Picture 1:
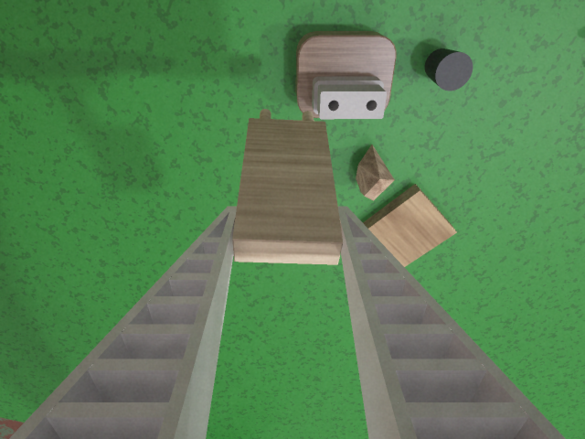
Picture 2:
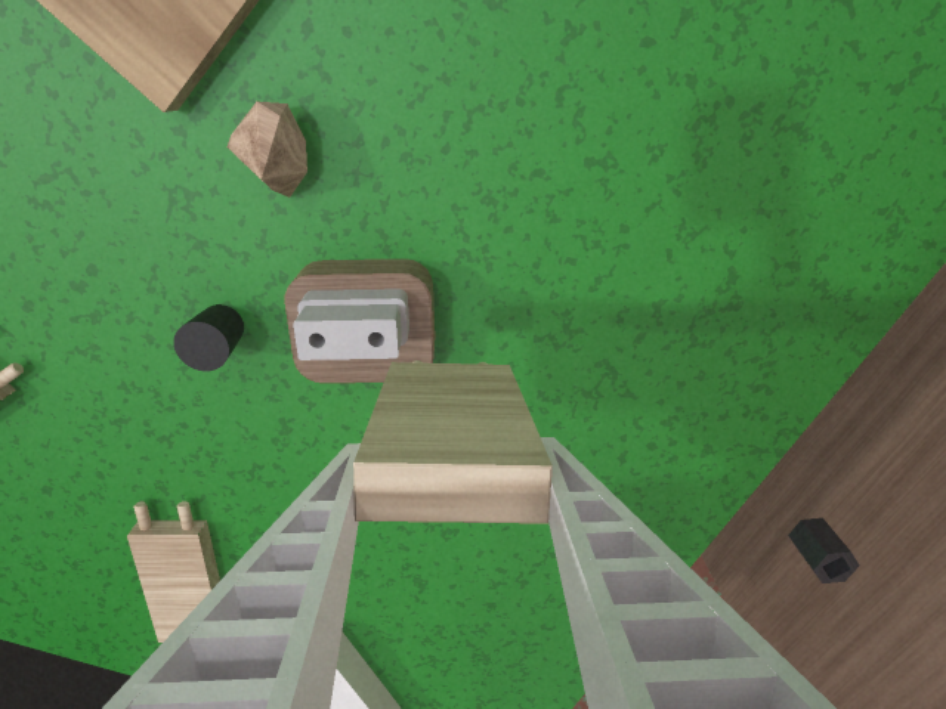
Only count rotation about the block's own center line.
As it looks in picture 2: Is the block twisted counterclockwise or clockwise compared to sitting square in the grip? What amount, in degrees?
Clockwise, 3 deg
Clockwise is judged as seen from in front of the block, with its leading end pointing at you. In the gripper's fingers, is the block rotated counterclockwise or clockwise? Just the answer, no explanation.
Counterclockwise
